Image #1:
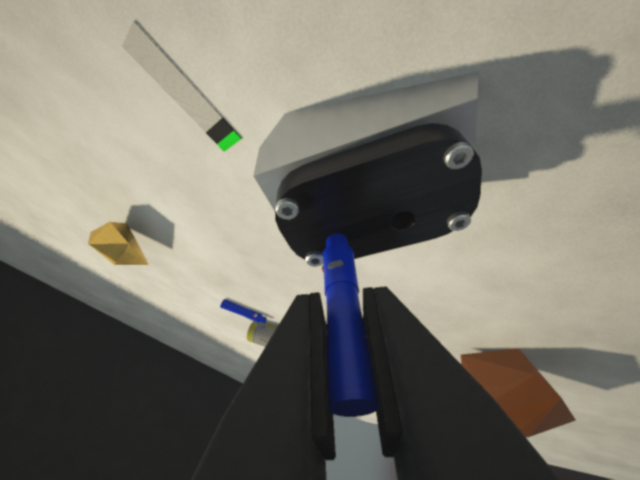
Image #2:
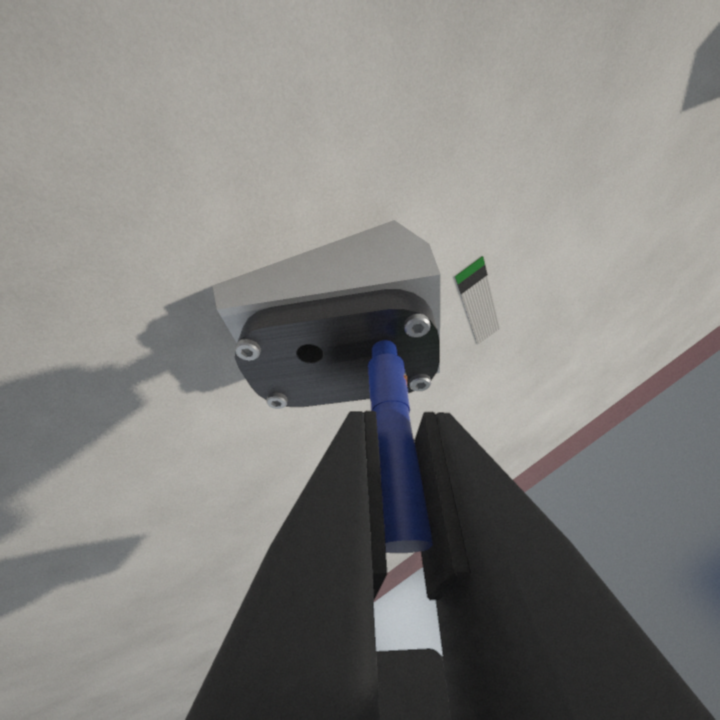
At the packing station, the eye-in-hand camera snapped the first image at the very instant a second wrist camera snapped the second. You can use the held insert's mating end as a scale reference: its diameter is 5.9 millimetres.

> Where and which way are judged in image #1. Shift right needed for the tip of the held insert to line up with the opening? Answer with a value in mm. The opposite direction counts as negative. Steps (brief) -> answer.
Tip at [336, 240], opening at [402, 221]
Gap along the axis ≈ 1.1 mm
Pushed straight in, it lands at [336, 238]
Its miss has a component of 68.5 px left
Scale that way ≈ 3.64 px/mm
Offset = 68.5 / 3.64 = 18.8 mm
=> 18.8
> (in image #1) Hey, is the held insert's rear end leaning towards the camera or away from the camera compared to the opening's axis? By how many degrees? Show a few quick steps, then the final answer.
Tip at [336, 240]
30 mm back along its center line: [346, 337]
If it were straight, that would be at [347, 340]
The difference has a component of 3.8 px towards the camera
At about 2.29 px/mm, that's 3.8 / 2.29 = 1.7 mm
Its rear end leans asin(1.7 / 30) = 3° that way, so its tip points away from the camera
=> towards, 3°
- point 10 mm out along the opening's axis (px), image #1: [412, 248]
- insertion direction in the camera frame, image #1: [-0.02, -0.72, 0.70]
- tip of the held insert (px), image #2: [383, 348]
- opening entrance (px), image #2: [309, 354]
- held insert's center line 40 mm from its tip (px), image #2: [402, 522]
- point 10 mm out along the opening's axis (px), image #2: [306, 384]
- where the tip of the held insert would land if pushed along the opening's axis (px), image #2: [383, 345]
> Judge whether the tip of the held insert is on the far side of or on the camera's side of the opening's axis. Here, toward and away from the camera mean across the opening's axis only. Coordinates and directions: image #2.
camera's side
